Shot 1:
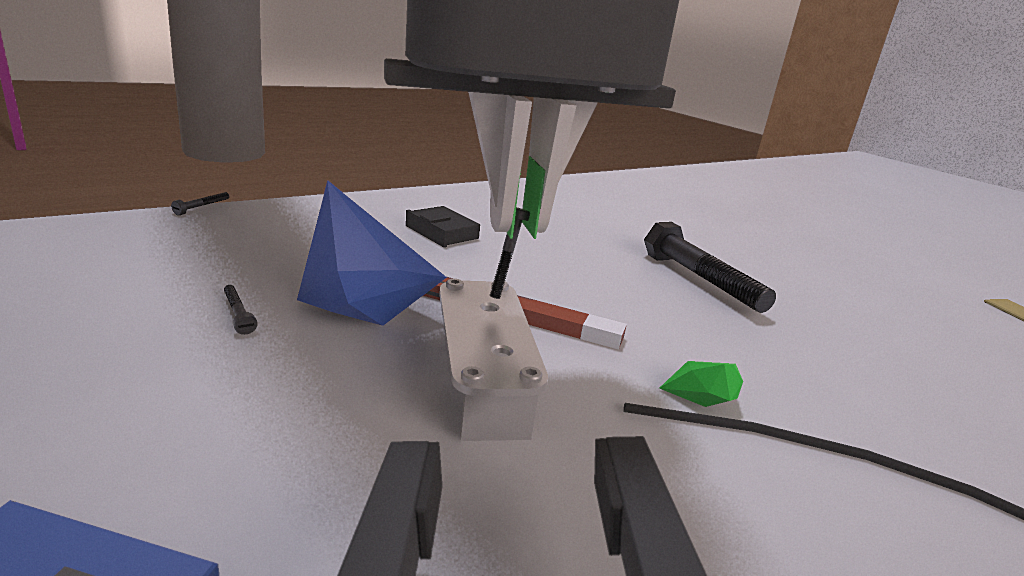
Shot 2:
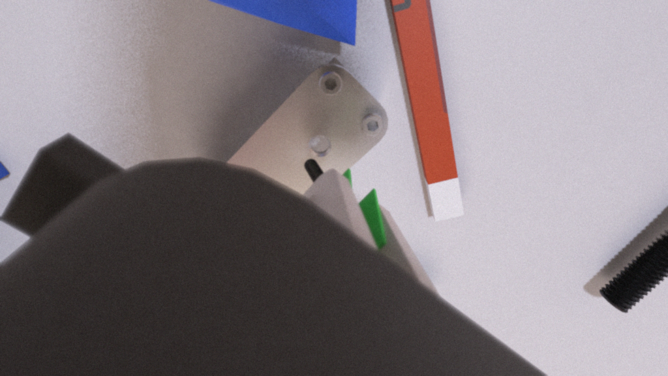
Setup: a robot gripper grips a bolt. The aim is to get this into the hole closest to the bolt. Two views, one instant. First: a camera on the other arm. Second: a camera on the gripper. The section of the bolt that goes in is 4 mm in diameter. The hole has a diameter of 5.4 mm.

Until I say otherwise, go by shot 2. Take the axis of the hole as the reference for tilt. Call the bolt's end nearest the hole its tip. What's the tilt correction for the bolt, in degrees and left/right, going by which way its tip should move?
16° right

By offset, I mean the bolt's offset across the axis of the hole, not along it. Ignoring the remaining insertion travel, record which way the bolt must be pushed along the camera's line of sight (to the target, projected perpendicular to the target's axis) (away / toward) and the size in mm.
Toward, 3.7 mm

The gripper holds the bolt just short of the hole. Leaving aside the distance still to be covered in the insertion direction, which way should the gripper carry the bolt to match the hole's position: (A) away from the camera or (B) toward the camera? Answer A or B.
B

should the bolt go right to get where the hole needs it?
yes

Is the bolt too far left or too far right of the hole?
left
